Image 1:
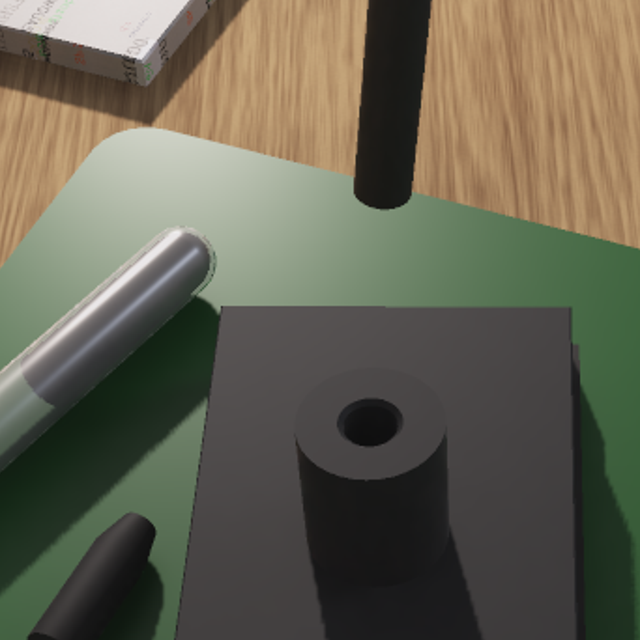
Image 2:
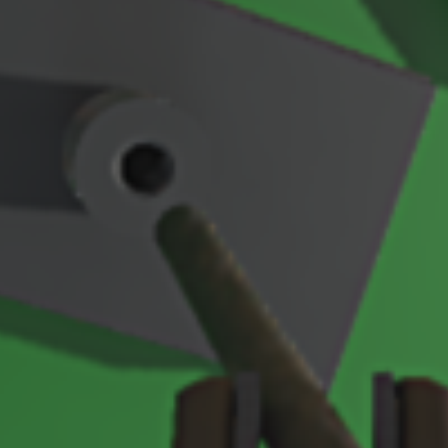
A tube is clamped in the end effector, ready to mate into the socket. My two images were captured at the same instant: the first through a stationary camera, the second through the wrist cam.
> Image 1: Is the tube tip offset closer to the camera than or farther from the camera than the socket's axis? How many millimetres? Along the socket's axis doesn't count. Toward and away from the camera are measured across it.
Farther, 0.3 mm

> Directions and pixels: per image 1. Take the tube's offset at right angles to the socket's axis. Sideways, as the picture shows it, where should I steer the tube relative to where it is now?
Further left

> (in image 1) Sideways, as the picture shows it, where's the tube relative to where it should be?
Too far right

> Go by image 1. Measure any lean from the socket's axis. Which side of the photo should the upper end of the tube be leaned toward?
The left.
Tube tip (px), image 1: [382, 190]
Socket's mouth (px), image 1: [370, 422]
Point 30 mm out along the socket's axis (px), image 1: [359, 278]
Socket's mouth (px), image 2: [144, 168]
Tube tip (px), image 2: [182, 232]
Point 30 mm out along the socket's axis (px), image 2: [170, 190]
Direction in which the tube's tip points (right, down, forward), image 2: [-0.25, -0.29, 0.93]
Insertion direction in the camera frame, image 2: [-0.25, -0.17, 0.95]
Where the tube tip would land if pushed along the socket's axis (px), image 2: [141, 191]
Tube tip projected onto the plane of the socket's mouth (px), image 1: [395, 419]
